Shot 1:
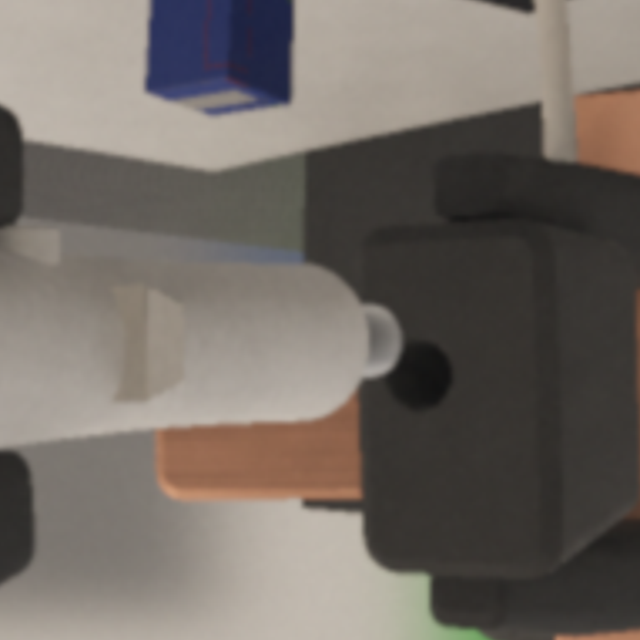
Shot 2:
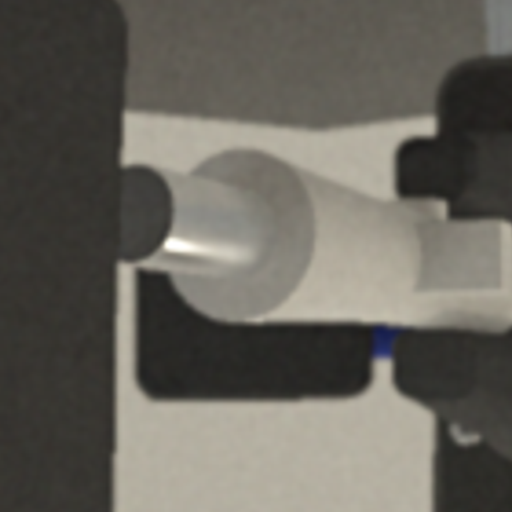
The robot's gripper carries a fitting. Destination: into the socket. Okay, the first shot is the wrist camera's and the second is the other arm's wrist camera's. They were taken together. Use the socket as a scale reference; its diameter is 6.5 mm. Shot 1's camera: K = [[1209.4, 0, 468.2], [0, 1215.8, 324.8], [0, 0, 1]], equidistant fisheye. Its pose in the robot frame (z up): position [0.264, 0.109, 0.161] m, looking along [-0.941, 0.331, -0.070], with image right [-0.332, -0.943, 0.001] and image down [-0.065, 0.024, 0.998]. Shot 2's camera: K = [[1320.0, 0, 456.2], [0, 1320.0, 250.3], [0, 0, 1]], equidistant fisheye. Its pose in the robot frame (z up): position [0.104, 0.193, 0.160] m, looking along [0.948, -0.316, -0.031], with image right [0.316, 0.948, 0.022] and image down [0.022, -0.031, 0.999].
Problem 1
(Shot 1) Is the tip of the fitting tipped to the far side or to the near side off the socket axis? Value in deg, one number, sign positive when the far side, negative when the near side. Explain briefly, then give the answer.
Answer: Tip at (369, 340)
30 mm back along its center line: (172, 343)
If it were straight, that would be at (177, 350)
The difference has a component of 4.1 px to the far side
At about 13.1 px/mm, that's 4.1 / 13.1 = 0.3 mm
Its back end leans asin(0.3 / 30) = 1° that way, so its tip points to the near side
Final answer: -1

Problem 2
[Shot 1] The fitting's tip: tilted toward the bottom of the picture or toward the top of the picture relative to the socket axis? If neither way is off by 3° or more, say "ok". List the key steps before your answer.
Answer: Tip at (369, 340)
30 mm back along its center line: (172, 343)
If it were straight, that would be at (177, 350)
The difference has a component of 7.0 px toward the top of the picture
At about 15.89 px/mm, that's 7.0 / 15.89 = 0.4 mm
Its back end leans asin(0.4 / 30) = 1° that way, so its tip points toward the bottom of the picture
Final answer: ok
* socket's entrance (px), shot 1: (419, 374)
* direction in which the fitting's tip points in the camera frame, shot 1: [0.34, 0.00, 0.94]
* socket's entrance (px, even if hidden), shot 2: (25, 255)
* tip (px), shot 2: (132, 213)
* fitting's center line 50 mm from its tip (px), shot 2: (428, 271)
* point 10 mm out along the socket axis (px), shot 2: (126, 271)
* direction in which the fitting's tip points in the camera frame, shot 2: [-0.33, -0.08, -0.94]
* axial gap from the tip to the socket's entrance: 9.3 mm
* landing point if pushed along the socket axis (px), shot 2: (39, 192)
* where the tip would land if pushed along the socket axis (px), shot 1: (410, 338)
